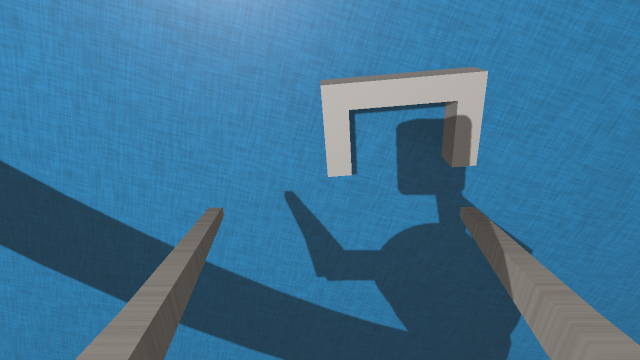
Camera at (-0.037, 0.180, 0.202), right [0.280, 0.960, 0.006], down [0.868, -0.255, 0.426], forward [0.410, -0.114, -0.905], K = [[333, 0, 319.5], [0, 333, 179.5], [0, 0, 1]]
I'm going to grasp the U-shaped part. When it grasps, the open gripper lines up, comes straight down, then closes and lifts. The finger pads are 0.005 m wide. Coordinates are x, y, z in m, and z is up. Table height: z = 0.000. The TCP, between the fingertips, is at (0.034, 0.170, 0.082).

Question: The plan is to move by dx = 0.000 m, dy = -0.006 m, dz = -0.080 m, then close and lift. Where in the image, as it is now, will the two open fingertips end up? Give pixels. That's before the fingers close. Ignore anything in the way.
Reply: (247, 149) and (402, 149)

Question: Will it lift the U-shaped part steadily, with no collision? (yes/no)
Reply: yes
